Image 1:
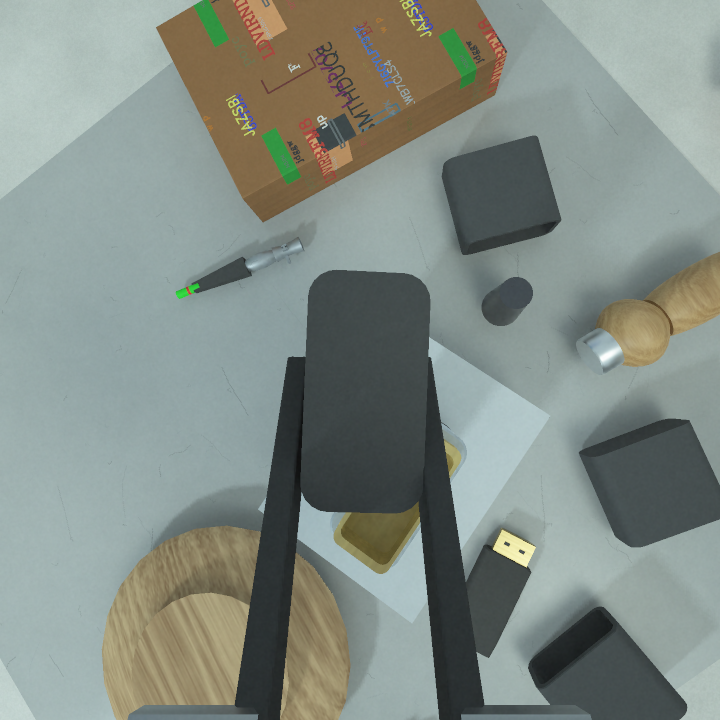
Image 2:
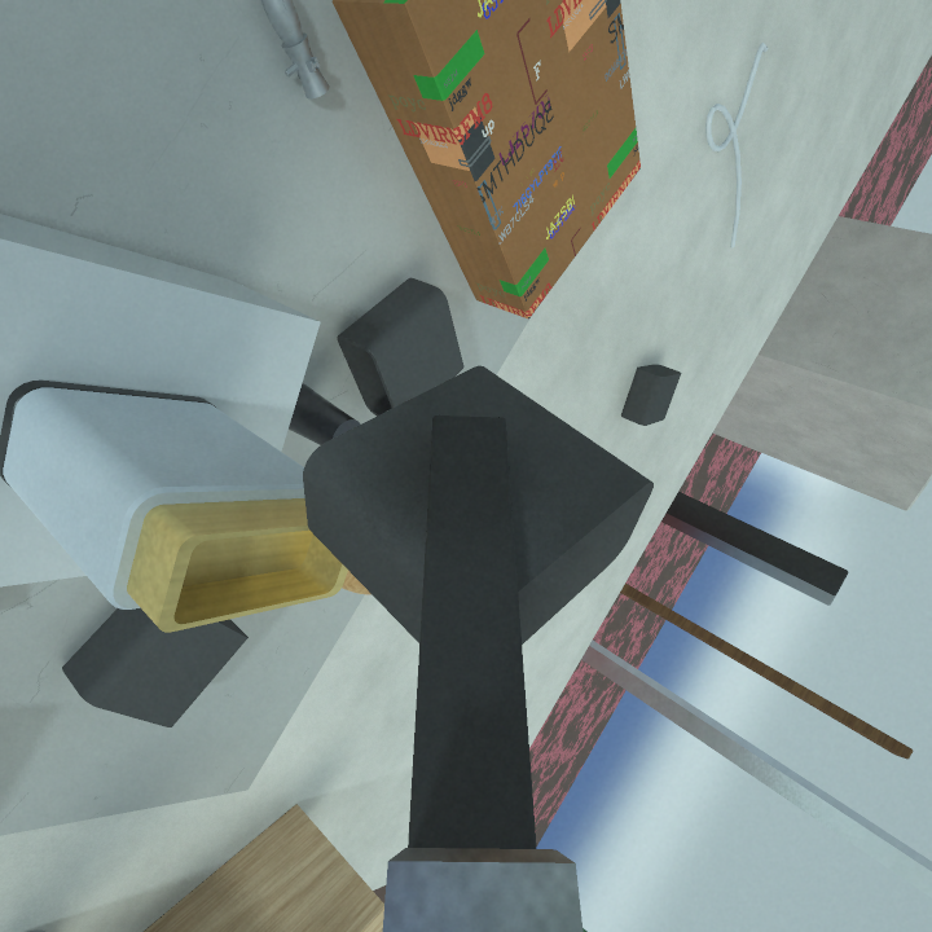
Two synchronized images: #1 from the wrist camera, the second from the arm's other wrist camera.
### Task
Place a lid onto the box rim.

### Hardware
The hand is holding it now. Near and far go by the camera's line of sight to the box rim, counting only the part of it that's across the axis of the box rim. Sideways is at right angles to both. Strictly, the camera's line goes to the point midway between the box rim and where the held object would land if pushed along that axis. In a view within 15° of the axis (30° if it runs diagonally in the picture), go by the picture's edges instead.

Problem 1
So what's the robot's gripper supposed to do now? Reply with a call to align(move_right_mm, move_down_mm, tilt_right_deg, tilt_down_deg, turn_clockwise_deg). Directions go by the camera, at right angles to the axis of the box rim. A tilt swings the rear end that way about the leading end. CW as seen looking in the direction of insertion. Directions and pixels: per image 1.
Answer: align(9.2, 25.9, -9, -4, 32)
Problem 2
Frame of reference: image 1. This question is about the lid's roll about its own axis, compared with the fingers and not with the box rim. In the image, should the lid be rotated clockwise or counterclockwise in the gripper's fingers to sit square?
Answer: counterclockwise
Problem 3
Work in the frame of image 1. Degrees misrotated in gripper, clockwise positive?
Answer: +2°
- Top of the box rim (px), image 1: x=396, y=497
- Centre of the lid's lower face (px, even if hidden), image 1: x=355, y=382
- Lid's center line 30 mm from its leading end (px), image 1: x=364, y=390
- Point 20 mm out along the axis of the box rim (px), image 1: x=394, y=520
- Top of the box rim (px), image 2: x=273, y=570
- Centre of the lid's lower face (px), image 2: x=402, y=446
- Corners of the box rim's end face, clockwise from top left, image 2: x=181, y=536, x=365, y=520, x=339, y=594, x=155, y=635
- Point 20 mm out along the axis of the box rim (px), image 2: x=361, y=645
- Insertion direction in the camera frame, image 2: [-0.75, -0.41, 0.52]
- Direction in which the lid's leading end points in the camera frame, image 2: [-0.70, -0.56, 0.45]
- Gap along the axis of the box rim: 2 mm
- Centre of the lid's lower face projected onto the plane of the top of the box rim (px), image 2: x=392, y=440
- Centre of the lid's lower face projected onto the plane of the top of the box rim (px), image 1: x=356, y=382
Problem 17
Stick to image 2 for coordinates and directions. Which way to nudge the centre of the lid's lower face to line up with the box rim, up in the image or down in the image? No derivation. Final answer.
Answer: Down
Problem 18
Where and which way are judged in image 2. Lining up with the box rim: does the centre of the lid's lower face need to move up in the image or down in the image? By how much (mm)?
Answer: Down, 27 mm
